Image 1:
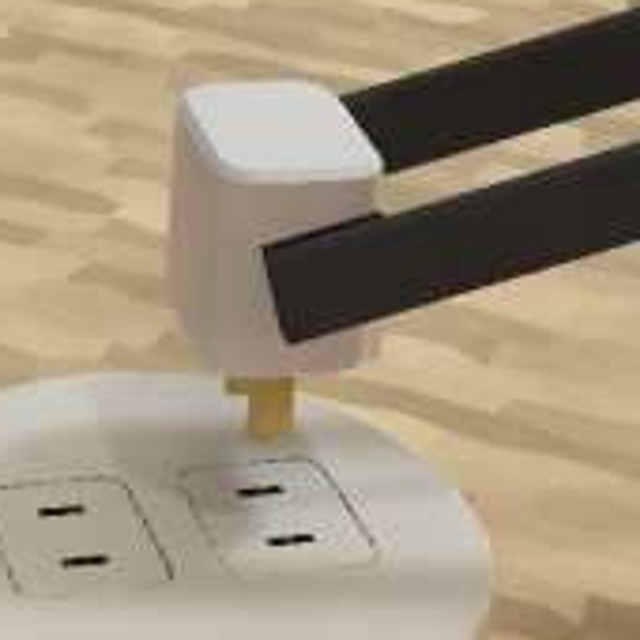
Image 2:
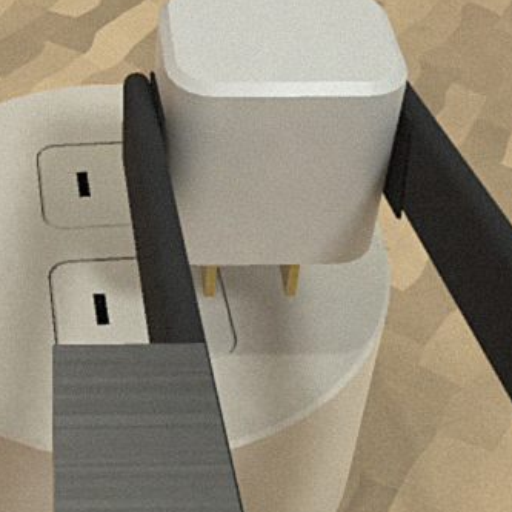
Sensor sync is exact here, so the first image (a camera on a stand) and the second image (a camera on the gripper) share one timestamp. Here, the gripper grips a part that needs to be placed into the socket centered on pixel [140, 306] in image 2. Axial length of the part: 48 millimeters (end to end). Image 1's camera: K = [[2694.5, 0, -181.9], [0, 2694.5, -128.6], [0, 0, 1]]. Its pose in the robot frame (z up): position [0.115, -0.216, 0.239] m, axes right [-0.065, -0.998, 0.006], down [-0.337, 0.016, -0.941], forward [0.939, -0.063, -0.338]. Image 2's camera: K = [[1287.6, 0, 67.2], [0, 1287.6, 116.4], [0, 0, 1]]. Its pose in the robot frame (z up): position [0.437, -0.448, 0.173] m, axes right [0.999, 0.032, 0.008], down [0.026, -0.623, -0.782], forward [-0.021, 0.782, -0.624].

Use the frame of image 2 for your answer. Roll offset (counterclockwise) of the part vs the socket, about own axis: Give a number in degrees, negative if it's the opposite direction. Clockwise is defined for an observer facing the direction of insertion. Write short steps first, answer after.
Across its tip, its midline runs from [201, 283] to [291, 282]
Matched to the socket, that would run from [202, 285] to [290, 280]
So it's rolled about 4° clockwise
=> -4
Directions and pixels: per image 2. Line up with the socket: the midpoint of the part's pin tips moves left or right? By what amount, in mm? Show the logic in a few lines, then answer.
Tip at [246, 283], socket at [140, 306]
Gap along the axis ≈ 6.6 mm
Pushed straight in, it lands at [242, 311]
Its miss has a component of 102.4 px right
Scale that way ≈ 6.25 px/mm
Offset = 102.4 / 6.25 = 16.4 mm
=> 16.4 mm left
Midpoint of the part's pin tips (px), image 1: [256, 415]
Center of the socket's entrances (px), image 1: [275, 515]
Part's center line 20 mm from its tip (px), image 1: [264, 296]
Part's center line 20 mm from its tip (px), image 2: [259, 188]
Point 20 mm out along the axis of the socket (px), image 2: [145, 215]
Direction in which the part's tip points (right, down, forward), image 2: [-0.01, 0.78, 0.62]
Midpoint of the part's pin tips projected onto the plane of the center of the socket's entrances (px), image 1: [253, 453]
